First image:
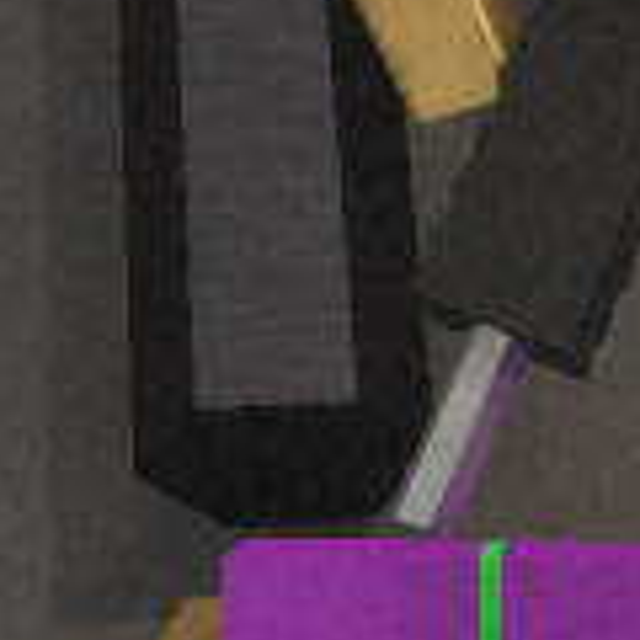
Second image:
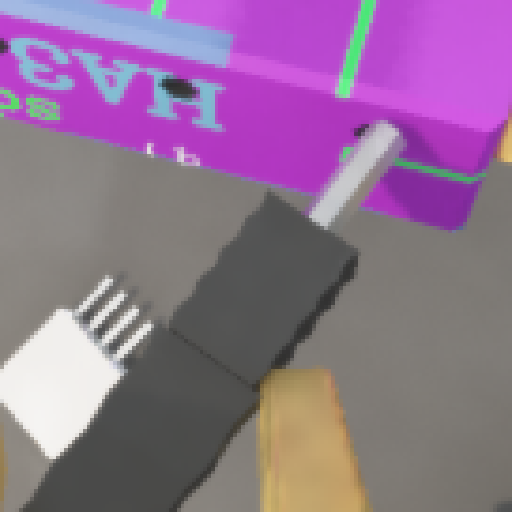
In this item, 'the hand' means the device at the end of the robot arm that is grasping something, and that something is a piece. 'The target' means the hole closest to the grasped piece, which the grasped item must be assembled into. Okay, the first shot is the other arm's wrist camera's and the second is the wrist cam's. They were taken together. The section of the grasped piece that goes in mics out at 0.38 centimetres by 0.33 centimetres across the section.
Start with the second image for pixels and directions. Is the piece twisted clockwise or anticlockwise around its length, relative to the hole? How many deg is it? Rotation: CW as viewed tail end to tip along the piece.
Can't tell exactly from this view: somewhere between 6 deg clockwise and 37 deg anticlockwise. I'd look again from closer, or from another side.

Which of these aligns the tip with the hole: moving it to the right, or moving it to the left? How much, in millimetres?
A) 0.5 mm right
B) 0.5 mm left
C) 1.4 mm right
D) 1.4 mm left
D

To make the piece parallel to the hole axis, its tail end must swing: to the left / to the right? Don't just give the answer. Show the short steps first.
Tip at [389, 133]
30 mm back along its center line: [192, 391]
If it were straight, that would be at [305, 435]
The difference has a component of 122.5 px to the left
At about 11.6 px/mm, that's 122.5 / 11.6 = 10.6 mm
Its tail end leans asin(10.6 / 30) = 21° that way, so its tip points to the right
Final answer: Right

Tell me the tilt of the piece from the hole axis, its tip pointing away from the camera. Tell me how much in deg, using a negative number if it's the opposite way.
-7

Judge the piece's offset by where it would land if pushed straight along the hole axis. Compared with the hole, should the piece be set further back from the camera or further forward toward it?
Further back

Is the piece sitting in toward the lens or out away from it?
in
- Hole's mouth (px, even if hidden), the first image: [454, 544]
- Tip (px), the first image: [418, 528]
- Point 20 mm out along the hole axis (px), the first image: [458, 202]
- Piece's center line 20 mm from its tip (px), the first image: [553, 213]
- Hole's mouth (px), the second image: [373, 136]
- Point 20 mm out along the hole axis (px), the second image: [319, 328]
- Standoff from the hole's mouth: 0.8 mm
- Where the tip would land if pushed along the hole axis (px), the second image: [391, 125]
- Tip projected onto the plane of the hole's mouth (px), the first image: [418, 542]

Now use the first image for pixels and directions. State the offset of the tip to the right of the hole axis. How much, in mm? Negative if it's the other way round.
-2.0

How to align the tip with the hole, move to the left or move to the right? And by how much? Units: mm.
Right, 2.0 mm

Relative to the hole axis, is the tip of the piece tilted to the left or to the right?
Left

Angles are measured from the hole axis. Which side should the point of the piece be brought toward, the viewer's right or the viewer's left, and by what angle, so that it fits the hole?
The viewer's right, 22°
